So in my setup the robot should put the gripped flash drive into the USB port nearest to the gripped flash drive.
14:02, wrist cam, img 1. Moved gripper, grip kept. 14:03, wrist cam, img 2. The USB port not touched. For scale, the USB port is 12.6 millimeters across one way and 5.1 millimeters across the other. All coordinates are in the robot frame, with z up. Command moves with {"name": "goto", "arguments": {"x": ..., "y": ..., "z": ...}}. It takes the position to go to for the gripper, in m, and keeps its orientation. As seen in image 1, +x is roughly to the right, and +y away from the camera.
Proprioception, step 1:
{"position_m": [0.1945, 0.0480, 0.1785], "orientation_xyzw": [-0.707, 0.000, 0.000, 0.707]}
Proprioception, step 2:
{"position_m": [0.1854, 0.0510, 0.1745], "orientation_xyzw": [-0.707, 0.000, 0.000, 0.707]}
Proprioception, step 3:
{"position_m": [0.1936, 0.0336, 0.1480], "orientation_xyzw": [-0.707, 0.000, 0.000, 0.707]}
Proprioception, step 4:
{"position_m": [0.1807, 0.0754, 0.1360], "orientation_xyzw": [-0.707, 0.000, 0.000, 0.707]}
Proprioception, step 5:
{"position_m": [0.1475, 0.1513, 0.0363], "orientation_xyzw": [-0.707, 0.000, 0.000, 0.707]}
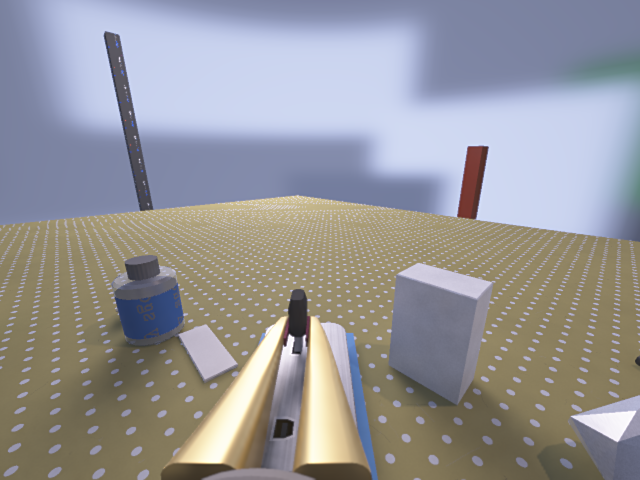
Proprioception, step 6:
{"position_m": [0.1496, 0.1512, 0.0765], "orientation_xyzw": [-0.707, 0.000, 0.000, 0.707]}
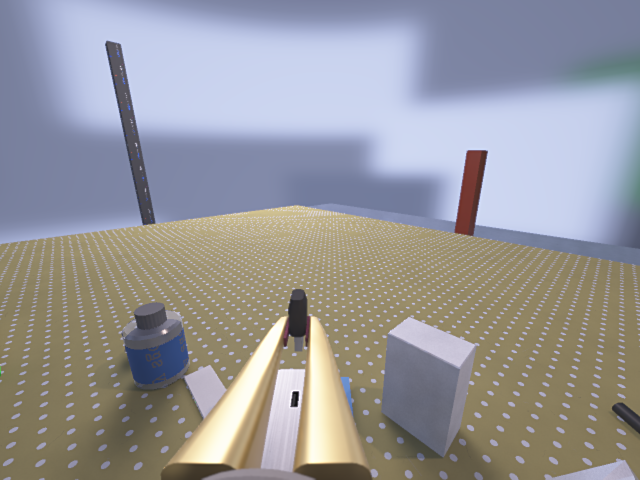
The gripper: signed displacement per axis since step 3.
[-0.0440, 0.1176, -0.0715]
